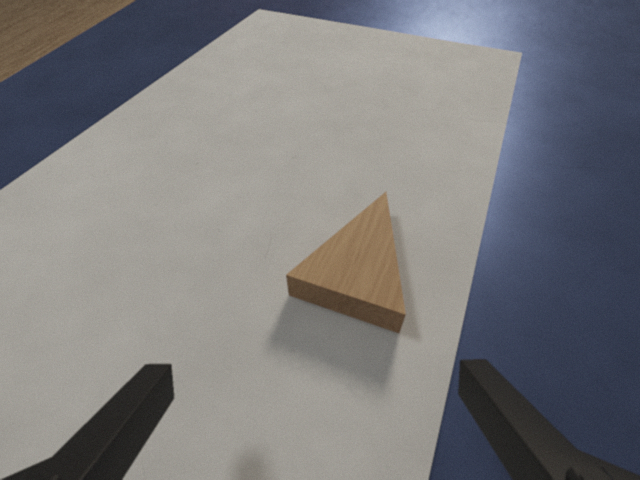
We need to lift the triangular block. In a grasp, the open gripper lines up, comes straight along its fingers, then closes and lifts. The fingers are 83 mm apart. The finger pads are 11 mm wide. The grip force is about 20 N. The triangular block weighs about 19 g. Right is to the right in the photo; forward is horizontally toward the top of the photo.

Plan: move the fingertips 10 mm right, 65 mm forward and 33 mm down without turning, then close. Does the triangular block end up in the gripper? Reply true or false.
true

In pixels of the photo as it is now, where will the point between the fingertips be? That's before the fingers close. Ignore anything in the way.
[340, 264]
